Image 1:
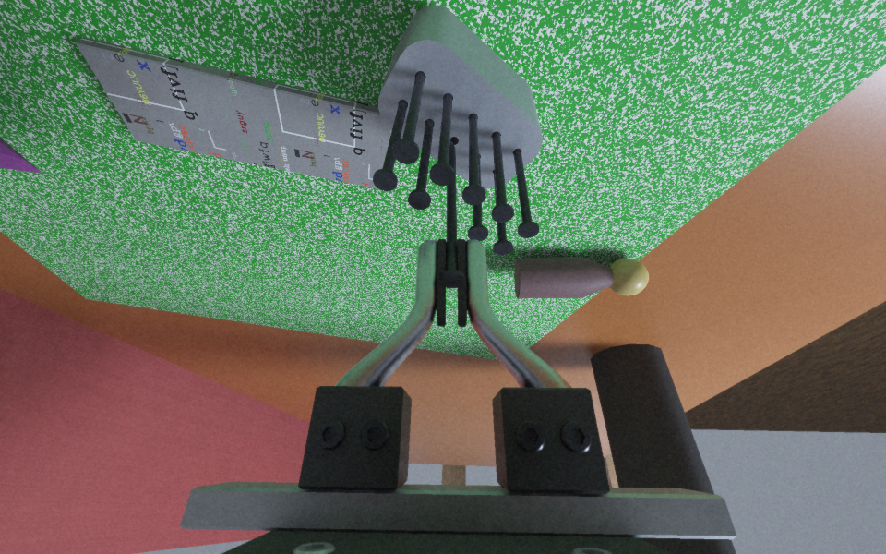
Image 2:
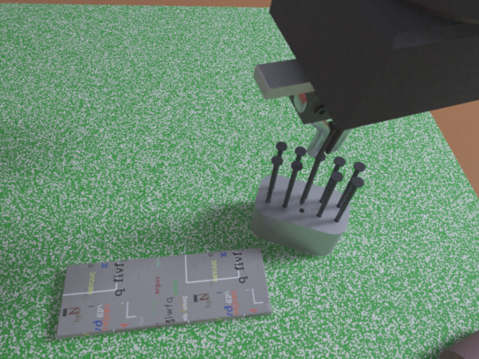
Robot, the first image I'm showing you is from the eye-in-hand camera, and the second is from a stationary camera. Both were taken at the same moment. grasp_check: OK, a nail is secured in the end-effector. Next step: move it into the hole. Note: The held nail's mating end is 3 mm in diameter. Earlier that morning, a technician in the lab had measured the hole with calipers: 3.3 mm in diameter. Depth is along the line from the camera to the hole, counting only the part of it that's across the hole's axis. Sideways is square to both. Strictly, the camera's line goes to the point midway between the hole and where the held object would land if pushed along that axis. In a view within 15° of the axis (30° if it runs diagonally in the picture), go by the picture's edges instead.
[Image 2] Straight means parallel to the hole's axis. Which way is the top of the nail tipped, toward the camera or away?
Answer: away
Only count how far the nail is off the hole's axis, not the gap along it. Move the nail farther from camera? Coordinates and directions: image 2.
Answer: No
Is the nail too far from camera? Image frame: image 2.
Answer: Yes
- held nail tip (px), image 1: (451, 142)
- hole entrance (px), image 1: (454, 140)
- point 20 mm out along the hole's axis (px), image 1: (452, 175)
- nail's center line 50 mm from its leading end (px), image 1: (451, 246)
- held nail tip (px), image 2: (300, 205)
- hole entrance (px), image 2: (301, 210)
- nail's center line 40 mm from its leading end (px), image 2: (316, 162)
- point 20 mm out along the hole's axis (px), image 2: (308, 192)
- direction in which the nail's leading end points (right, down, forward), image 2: [-0.09, 0.62, 0.78]
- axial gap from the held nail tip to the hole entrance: 3.5 mm
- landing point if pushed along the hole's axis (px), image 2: (299, 208)
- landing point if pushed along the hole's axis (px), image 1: (451, 136)
